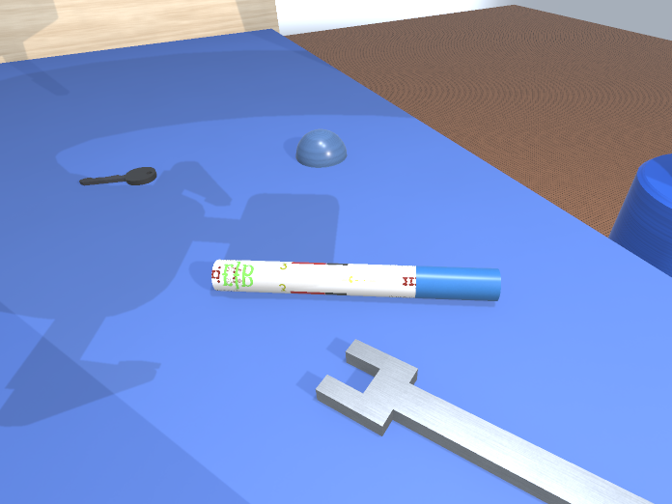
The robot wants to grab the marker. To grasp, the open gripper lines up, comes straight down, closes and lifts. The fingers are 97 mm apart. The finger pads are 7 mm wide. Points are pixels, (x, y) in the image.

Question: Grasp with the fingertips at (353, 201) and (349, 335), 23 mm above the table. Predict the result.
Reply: The fingers miss it, and close on air.
